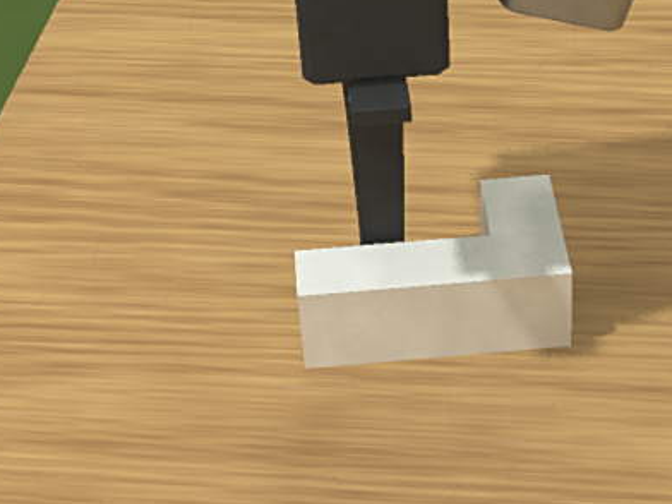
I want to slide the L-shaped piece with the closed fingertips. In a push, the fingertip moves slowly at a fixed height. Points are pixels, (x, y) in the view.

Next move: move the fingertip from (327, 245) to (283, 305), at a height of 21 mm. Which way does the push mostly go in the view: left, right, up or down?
down

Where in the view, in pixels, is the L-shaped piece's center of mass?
(457, 282)

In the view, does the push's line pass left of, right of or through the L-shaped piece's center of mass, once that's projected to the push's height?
Left of it

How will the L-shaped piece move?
It slides, and turns counterclockwise by about 15° (seen from above).
